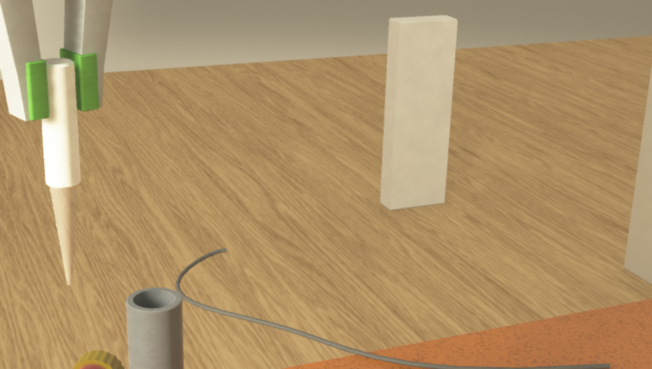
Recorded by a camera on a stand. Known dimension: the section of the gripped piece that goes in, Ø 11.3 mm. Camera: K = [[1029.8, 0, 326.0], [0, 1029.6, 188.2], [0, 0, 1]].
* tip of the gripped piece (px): (69,284)
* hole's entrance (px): (154,298)
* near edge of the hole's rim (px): (155,308)
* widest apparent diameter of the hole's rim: 43 px
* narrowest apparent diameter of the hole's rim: 18 px
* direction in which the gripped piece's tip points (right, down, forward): [-0.03, 0.94, 0.34]
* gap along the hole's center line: 14.6 mm
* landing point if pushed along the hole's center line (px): (71,314)
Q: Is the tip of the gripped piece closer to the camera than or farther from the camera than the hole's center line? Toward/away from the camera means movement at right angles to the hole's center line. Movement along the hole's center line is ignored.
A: closer
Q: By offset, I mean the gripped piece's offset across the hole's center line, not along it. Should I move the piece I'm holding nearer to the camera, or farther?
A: I should move it farther.
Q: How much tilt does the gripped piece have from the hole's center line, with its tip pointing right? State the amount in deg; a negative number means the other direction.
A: 0
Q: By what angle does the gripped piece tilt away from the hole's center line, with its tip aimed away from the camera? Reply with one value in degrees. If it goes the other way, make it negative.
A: 0
